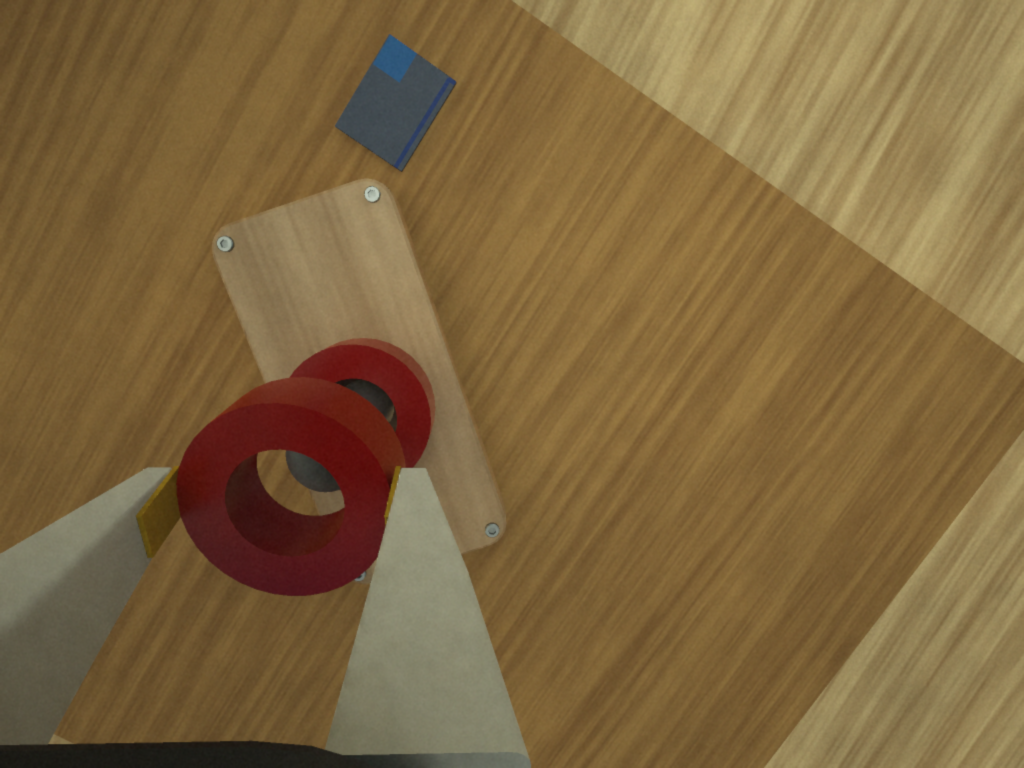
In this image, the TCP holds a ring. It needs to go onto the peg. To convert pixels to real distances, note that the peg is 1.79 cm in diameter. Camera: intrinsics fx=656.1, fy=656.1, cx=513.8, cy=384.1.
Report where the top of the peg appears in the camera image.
[324, 455]
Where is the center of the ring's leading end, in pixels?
[310, 468]
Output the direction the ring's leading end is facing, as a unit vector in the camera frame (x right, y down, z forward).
[0.01, -0.31, 0.95]
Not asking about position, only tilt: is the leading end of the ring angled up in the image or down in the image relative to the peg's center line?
up
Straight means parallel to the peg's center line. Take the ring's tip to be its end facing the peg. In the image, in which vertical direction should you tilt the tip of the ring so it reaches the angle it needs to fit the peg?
Down
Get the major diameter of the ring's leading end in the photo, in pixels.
196
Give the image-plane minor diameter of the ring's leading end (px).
170
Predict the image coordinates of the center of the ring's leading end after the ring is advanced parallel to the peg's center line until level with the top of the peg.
[314, 462]
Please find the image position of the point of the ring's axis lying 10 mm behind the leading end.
[296, 488]
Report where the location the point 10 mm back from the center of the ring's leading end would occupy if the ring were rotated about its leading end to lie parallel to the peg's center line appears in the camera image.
[298, 482]
